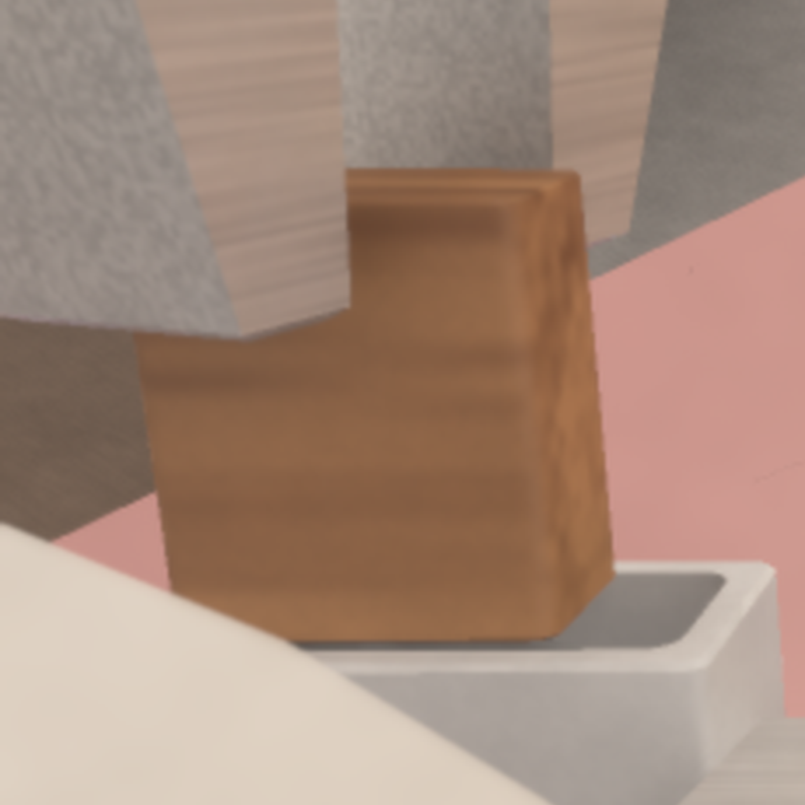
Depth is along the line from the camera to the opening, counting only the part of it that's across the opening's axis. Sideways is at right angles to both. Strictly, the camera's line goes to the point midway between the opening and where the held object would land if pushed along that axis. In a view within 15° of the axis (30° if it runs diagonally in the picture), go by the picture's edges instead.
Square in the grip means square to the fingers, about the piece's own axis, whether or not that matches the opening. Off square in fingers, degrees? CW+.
-18°
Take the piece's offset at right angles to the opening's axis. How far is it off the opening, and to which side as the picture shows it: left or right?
5.4 mm to the left
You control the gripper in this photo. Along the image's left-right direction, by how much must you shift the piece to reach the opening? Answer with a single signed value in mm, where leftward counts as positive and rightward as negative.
-5.4 mm
